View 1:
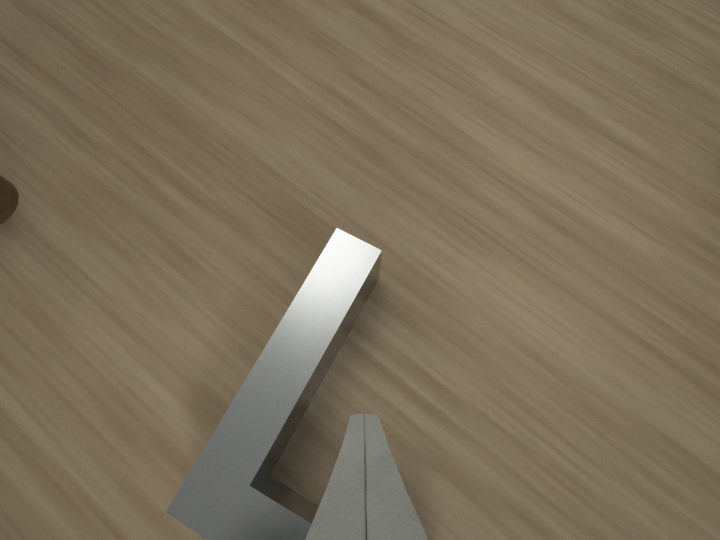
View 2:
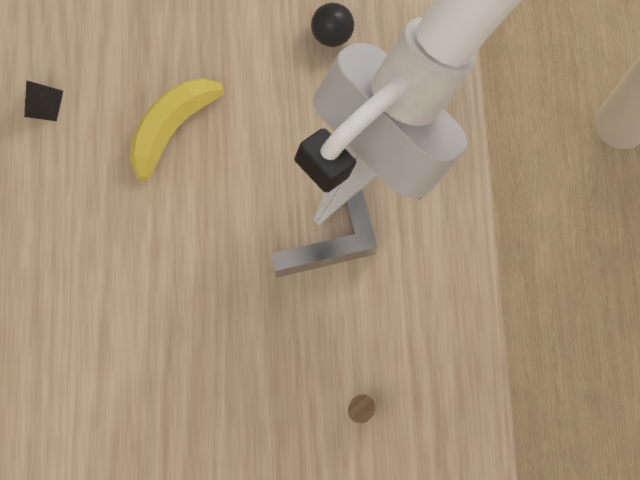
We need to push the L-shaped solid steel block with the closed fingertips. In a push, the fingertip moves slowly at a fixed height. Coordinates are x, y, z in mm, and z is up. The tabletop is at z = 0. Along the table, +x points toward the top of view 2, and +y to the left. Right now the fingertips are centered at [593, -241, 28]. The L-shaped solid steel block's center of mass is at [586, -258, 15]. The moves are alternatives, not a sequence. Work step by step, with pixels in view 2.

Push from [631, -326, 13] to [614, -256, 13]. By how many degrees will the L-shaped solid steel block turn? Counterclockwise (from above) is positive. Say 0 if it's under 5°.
Center of mass: [336, 233]
Path: [408, 186] to [334, 204]
Looking along the push, its line passes 28 mm right of the center of mass.
Pushing on the right turns it counterclockwise.
Answer: 21

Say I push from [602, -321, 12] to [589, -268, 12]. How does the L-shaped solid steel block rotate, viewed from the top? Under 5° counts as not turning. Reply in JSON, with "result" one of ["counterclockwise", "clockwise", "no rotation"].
Center of mass: [336, 233]
Path: [403, 217] to [346, 230]
Looking along the push, its line passes 1 mm right of the center of mass.
That leaves almost no lever to turn it.
Answer: {"result": "no rotation"}

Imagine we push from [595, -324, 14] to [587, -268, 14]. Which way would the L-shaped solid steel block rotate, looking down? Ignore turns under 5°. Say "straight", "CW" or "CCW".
Center of mass: [336, 233]
Path: [407, 223] to [346, 231]
The line of the push goes through the center of mass.
That leaves almost no lever to turn it.
Answer: straight
